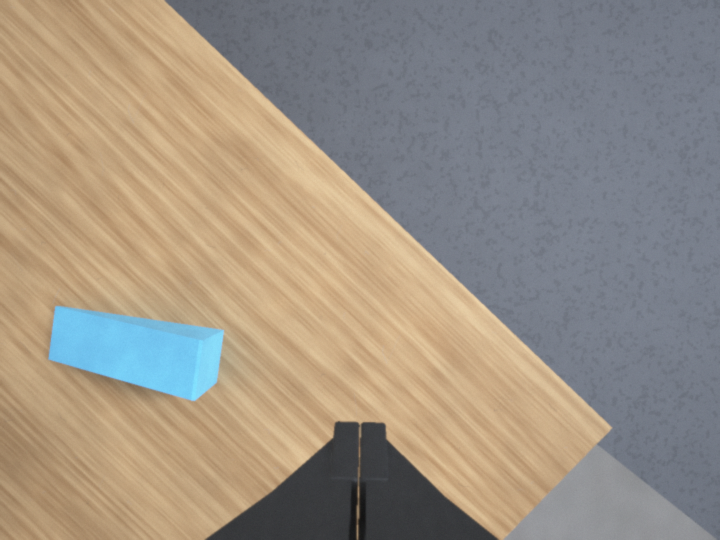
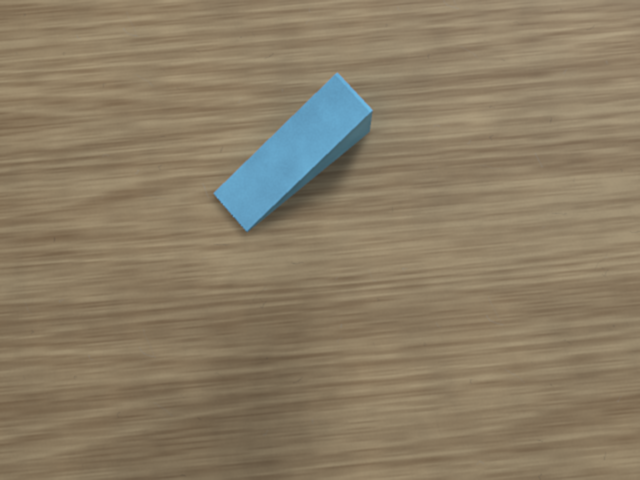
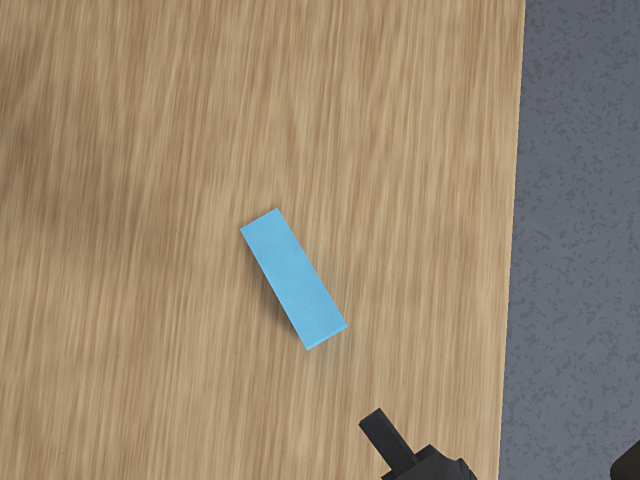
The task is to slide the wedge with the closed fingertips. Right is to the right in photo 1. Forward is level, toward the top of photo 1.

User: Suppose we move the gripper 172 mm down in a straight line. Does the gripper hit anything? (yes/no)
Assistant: yes
